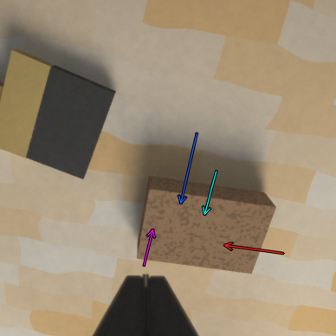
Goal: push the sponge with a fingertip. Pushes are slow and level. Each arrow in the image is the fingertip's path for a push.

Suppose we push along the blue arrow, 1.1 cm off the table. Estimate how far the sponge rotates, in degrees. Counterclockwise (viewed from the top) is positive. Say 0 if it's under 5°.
16
